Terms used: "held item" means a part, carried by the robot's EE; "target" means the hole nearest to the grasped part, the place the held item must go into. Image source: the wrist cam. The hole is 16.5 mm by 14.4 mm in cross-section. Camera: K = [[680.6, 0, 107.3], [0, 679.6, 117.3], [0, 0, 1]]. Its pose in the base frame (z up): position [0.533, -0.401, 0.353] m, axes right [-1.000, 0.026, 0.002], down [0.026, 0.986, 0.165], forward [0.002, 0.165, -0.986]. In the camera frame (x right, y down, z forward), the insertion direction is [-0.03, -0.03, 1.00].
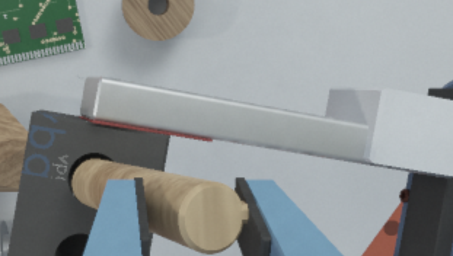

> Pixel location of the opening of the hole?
(94, 179)

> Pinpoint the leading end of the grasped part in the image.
(94, 182)

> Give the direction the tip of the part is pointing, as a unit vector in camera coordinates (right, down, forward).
[-0.32, 0.00, 0.95]

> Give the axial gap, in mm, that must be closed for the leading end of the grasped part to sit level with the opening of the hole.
Unclear when looking along the axis: roughly 0 to 17 mm. A side view would help.

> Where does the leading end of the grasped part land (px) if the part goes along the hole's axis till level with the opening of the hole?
(94, 181)

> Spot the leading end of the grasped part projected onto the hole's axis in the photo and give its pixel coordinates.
(94, 180)

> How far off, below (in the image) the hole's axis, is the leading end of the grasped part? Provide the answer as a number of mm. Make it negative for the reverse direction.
0.5

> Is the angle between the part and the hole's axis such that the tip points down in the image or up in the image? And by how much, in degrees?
Down, 1°

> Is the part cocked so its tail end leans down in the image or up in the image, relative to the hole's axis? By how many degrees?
Up, 1°

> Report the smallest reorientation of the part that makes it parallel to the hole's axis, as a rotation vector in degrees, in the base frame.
[-1, 17, 2]

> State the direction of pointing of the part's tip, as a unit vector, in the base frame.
[0.32, 0.15, -0.94]

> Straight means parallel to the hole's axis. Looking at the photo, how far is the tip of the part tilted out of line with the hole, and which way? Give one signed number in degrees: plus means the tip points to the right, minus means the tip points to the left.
-17°

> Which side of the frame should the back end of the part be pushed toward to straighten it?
Left

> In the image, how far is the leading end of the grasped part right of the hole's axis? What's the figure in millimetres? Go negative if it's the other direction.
-0.1

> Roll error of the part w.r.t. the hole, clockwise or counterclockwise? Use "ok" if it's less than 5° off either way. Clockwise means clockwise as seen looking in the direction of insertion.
Counterclockwise

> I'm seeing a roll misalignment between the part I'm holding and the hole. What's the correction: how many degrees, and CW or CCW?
13° CW

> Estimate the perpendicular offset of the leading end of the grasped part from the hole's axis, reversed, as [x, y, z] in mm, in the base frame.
[-0.1, -0.5, -0.1]
